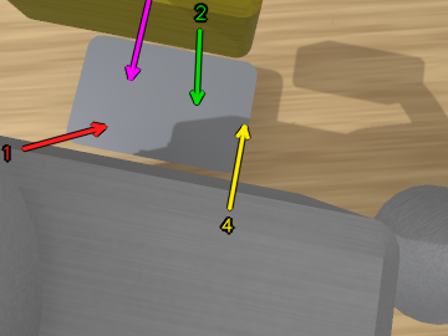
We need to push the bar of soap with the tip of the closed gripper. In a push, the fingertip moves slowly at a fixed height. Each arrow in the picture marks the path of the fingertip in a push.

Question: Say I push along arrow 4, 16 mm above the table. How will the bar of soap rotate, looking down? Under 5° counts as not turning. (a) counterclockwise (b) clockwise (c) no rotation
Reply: a
